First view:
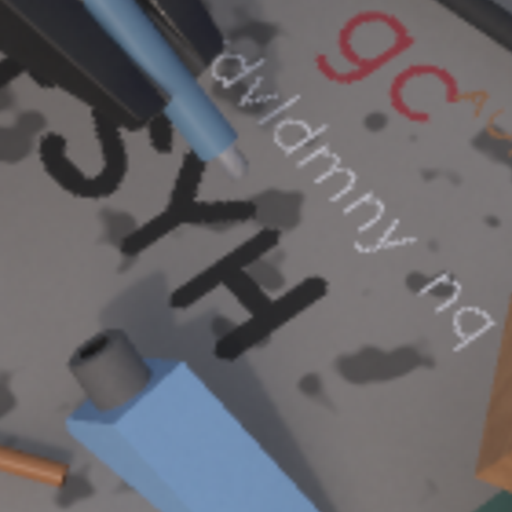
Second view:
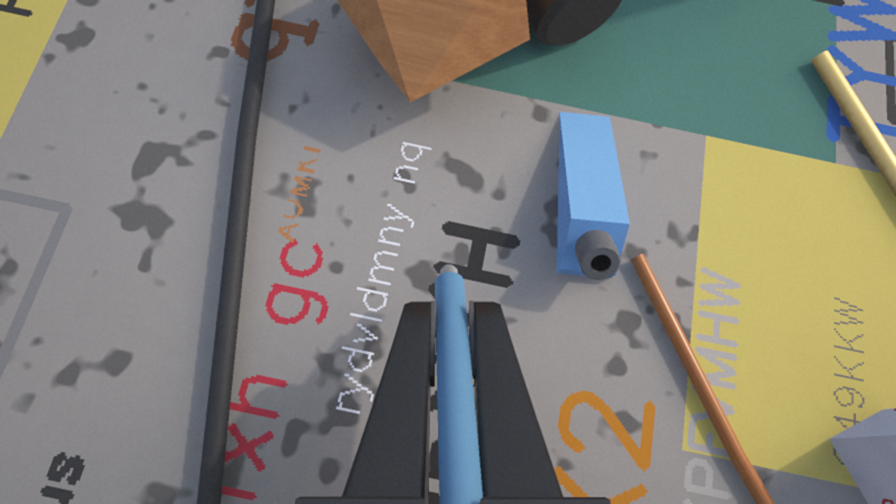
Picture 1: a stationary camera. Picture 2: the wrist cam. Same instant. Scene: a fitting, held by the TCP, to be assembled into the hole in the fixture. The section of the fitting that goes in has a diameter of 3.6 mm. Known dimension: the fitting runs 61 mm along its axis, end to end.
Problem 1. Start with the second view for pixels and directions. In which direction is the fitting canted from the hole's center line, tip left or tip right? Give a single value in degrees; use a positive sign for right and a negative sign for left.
-1
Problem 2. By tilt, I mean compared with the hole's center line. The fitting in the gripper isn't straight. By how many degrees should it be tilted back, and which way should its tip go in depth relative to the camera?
4°, tip away from the camera
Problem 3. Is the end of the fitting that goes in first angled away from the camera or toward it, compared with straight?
toward
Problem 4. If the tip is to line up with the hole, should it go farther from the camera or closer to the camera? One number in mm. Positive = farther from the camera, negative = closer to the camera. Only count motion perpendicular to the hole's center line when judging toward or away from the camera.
+7.5
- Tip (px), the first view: [241, 175]
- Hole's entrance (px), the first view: [94, 347]
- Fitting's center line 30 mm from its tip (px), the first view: [108, 3]
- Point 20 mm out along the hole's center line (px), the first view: [11, 227]
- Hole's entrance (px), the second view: [600, 263]
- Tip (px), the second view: [448, 269]
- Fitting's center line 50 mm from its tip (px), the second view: [459, 469]
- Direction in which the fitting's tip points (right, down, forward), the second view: [-0.03, -0.55, 0.83]
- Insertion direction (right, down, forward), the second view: [0.01, -0.49, 0.87]
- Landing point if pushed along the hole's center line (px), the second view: [448, 261]
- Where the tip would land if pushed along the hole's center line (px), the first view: [254, 194]
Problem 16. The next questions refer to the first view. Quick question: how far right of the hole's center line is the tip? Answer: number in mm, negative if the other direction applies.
+28.9
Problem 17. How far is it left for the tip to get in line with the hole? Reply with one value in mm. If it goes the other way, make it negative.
+28.9
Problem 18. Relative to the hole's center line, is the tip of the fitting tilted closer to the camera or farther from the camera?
Closer
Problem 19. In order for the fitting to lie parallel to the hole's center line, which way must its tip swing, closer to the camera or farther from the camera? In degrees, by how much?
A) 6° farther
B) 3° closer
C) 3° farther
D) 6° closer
C
